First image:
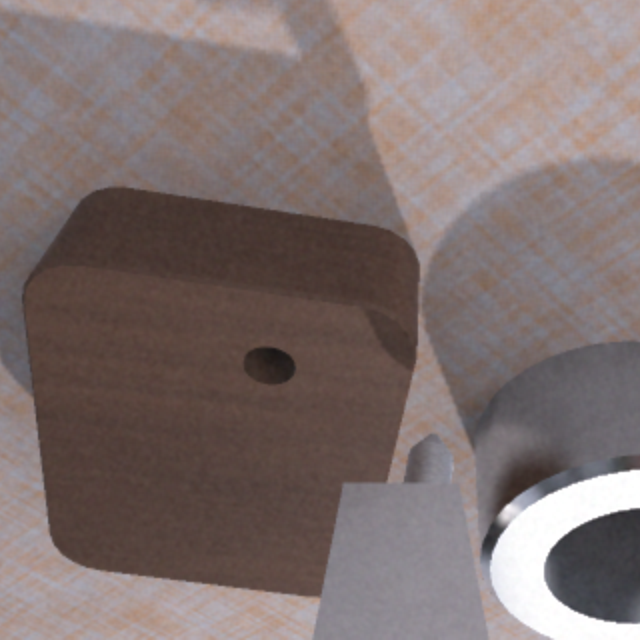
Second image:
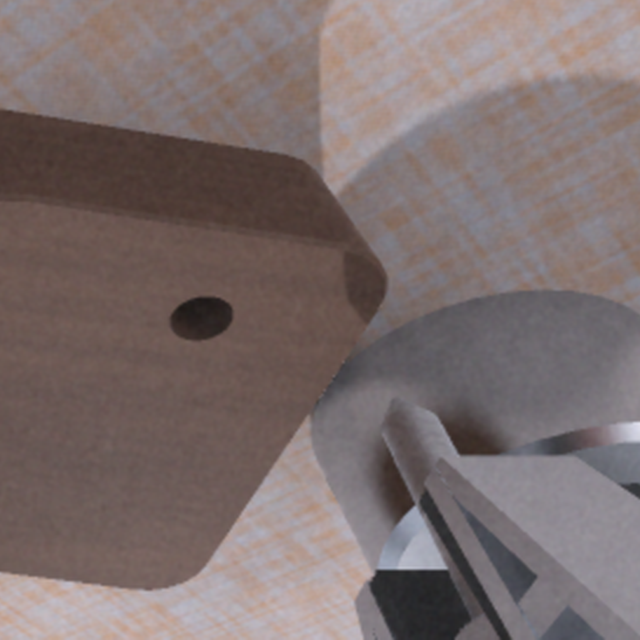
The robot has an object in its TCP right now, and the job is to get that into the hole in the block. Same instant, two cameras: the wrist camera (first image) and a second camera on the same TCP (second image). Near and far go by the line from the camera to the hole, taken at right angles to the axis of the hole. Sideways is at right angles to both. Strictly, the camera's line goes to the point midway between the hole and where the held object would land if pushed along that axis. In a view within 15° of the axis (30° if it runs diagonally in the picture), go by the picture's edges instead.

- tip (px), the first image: (434, 437)
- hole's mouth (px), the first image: (269, 366)
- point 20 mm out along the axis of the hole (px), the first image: (225, 542)
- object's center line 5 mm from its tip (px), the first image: (428, 476)
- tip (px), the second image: (397, 402)
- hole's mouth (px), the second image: (201, 318)
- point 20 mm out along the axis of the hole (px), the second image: (290, 526)
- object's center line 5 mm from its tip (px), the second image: (421, 447)
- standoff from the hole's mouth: 3.6 mm
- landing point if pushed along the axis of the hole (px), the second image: (377, 370)
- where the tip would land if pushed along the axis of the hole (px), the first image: (434, 409)

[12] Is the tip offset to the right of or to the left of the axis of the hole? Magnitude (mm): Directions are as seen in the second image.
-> 11.5 mm right

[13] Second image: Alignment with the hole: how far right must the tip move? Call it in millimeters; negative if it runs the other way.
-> -11.5

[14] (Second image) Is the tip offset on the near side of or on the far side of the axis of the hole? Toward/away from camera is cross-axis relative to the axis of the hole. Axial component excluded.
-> far side

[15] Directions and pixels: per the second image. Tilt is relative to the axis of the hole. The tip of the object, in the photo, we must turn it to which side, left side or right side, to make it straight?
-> left
